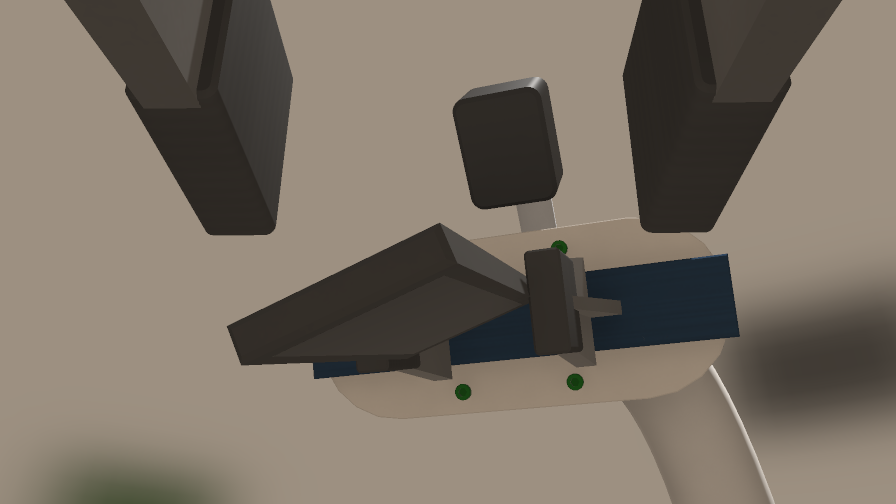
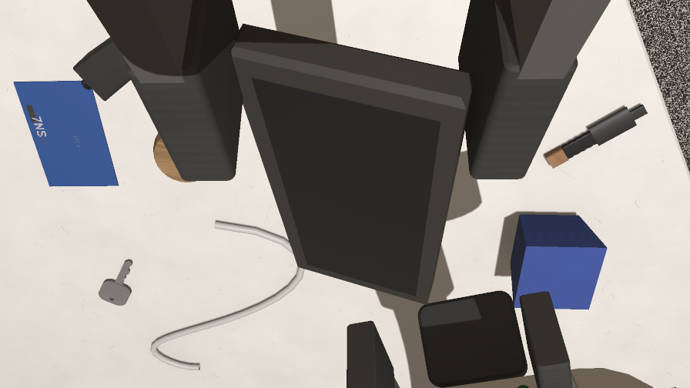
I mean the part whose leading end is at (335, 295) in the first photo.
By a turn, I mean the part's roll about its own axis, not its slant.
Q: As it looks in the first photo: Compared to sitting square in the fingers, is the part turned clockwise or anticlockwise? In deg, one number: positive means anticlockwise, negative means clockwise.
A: 17.9
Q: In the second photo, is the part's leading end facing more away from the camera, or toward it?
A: away
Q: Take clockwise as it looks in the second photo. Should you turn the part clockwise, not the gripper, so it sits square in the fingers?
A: no
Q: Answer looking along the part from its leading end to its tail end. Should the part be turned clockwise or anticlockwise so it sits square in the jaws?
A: clockwise
